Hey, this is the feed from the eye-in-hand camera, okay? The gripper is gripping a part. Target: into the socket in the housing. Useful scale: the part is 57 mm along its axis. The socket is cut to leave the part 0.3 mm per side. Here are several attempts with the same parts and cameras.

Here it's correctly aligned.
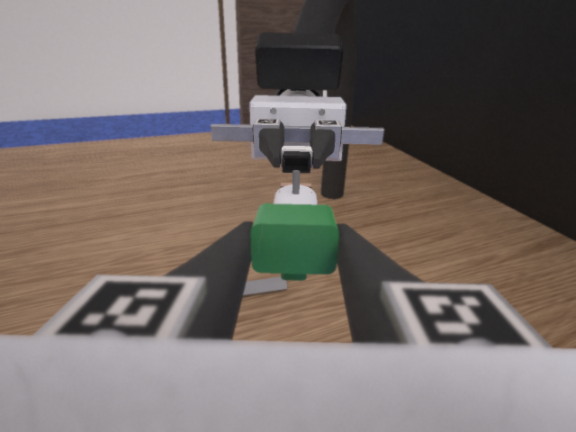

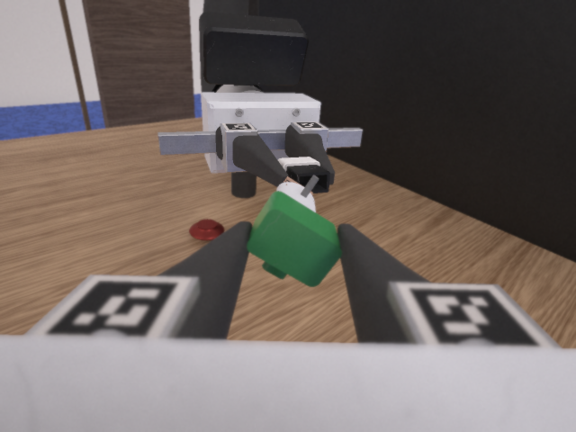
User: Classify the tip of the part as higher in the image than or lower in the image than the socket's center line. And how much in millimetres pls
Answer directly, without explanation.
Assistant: lower, 0.4 mm
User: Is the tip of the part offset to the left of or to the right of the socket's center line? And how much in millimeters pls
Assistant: left, 9.0 mm
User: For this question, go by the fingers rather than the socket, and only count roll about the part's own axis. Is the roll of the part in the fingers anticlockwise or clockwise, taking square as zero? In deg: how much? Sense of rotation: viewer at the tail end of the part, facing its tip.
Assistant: clockwise, 32°
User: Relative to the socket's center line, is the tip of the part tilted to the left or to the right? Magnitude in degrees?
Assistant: right, 20°
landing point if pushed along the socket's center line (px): (293, 186)
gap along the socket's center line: 2.9 mm

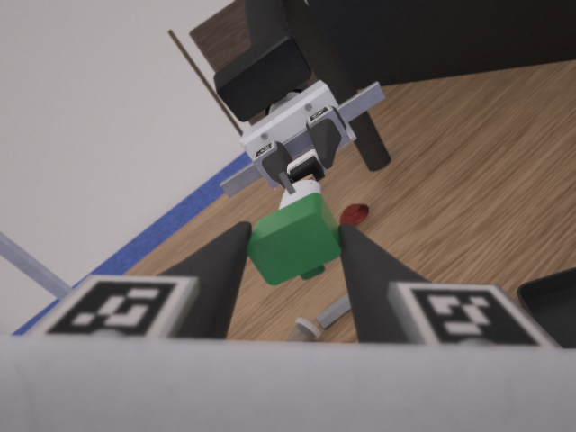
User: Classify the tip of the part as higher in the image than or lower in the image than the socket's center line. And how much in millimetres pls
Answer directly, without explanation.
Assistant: higher, 3.2 mm
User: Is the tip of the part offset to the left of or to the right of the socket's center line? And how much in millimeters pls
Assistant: left, 2.4 mm
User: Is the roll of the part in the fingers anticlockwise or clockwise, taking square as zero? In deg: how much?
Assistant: anticlockwise, 31°
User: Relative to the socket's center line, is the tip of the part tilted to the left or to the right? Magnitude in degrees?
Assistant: right, 3°
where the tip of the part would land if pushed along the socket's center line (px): (302, 170)
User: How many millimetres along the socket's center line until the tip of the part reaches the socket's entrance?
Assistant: Hard to tell when looking along the axis: roughly 23 to 41 mm. A look from the side would help.

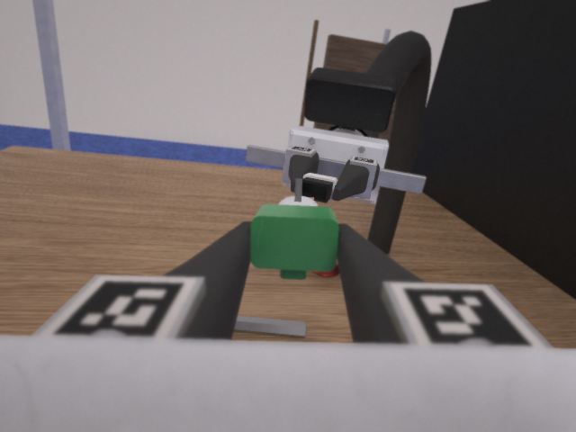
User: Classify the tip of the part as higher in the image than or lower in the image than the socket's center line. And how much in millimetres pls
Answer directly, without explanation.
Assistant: lower, 1.1 mm
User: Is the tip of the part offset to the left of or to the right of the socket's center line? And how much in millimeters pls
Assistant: left, 1.5 mm
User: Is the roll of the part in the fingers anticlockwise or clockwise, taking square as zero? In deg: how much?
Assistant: clockwise, 1°
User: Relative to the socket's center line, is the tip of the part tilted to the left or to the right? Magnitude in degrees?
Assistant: left, 10°
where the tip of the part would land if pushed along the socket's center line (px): (310, 193)
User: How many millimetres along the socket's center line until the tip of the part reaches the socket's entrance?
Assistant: Hard to tell when looking along the axis: roughly 27 to 46 mm. A look from the side would help.

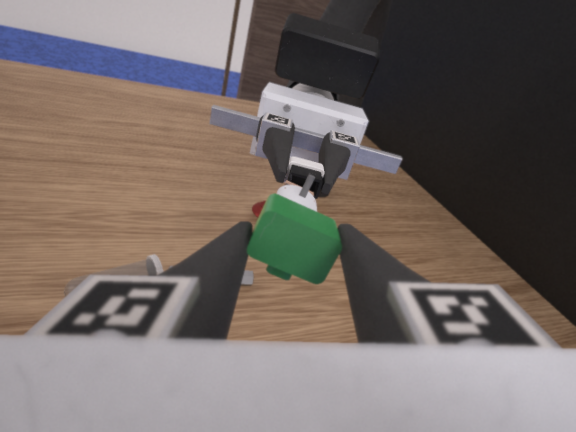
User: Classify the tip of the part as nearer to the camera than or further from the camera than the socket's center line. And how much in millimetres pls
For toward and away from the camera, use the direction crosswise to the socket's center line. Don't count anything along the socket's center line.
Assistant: nearer, 2.8 mm
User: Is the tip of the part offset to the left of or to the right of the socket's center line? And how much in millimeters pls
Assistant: left, 3.1 mm
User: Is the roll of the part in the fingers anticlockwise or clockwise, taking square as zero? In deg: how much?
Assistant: clockwise, 24°
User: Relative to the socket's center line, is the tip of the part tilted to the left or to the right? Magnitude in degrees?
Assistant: 0°
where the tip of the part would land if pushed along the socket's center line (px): (297, 179)
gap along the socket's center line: 14.9 mm

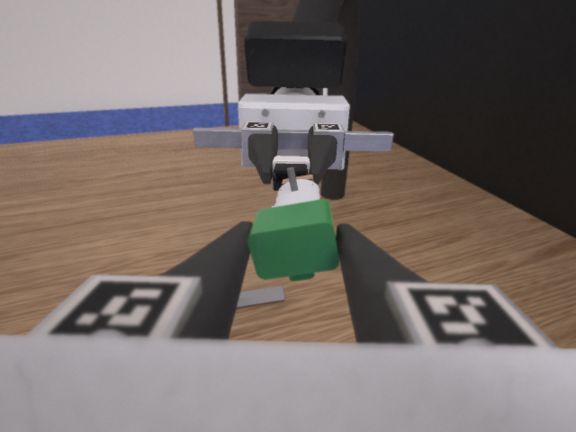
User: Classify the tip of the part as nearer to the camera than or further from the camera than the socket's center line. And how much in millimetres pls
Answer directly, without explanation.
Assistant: nearer, 3.0 mm
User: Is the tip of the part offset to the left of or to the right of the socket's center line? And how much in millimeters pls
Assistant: right, 3.7 mm
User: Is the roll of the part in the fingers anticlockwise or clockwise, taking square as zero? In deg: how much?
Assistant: anticlockwise, 12°
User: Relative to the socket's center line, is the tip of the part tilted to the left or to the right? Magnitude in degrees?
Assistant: right, 1°
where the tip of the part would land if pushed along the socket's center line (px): (299, 174)
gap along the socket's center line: 11.6 mm

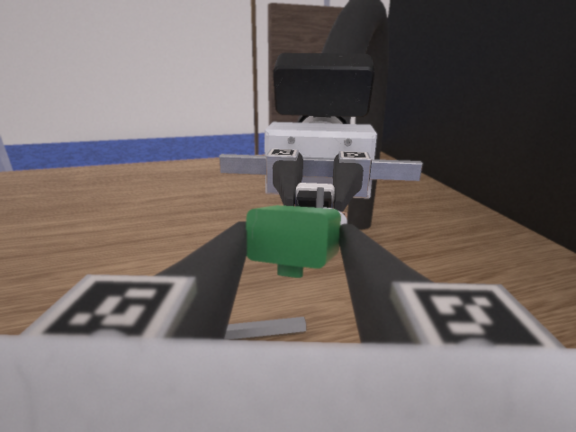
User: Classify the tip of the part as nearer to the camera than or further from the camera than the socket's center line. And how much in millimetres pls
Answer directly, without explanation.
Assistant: further, 2.2 mm
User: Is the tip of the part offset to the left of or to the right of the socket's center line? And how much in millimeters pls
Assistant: right, 8.7 mm
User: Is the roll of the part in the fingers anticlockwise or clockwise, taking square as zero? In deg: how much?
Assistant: clockwise, 1°
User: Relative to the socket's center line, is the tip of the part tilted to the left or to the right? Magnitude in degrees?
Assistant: right, 14°
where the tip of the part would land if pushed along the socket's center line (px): (333, 214)
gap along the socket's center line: 6.0 mm

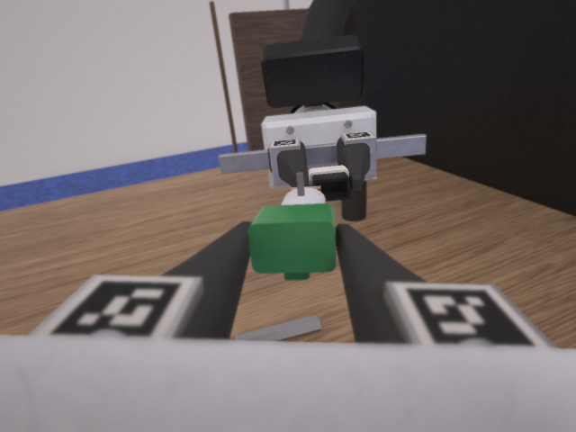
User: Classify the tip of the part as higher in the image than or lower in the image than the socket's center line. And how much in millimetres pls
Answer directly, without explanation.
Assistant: lower, 0.9 mm
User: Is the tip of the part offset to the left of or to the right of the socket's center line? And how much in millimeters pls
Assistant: left, 10.5 mm
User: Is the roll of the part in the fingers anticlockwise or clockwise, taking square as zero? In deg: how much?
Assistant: anticlockwise, 5°
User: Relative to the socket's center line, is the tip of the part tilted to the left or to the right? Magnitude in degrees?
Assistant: right, 5°
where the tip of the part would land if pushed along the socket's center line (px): (306, 191)
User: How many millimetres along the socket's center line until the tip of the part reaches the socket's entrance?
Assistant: Hard to tell when looking along the axis: roughly 0 to 14 mm. A look from the side would help.
